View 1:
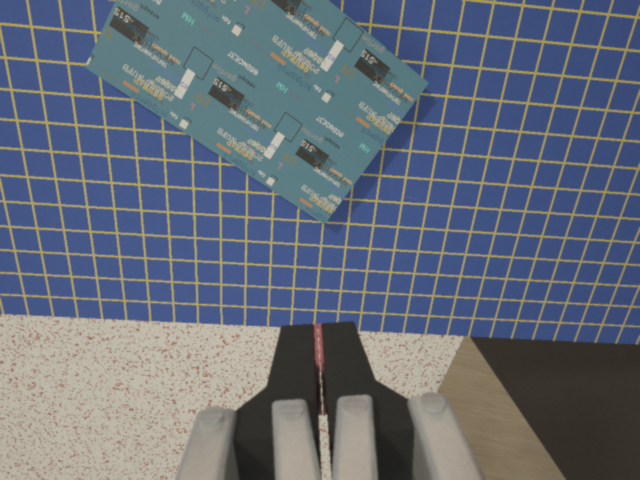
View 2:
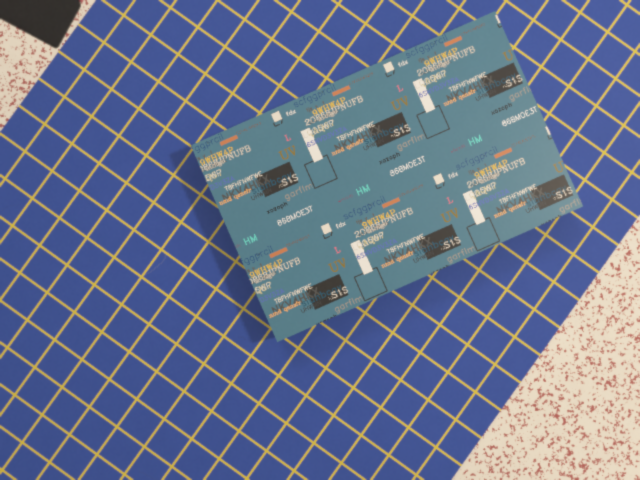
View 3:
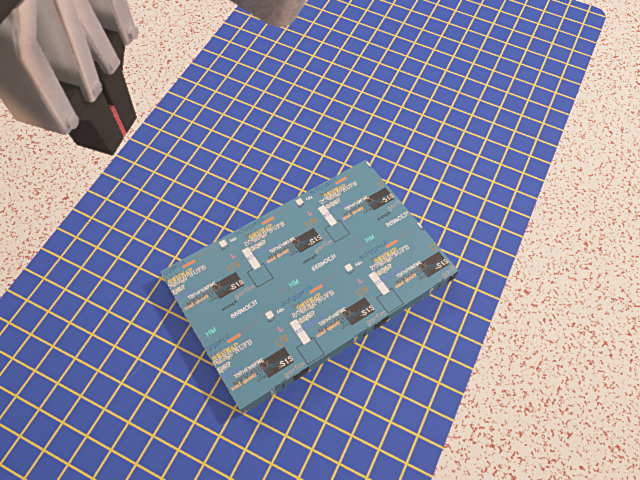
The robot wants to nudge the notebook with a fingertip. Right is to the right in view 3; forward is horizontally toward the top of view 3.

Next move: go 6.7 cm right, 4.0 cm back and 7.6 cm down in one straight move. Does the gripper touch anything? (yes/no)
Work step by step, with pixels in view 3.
Path of the gripper's tip: (106, 130) to (284, 300)
Height above the table: 13.0 cm to 5.4 cm
Nothing is in the way.
Answer: no
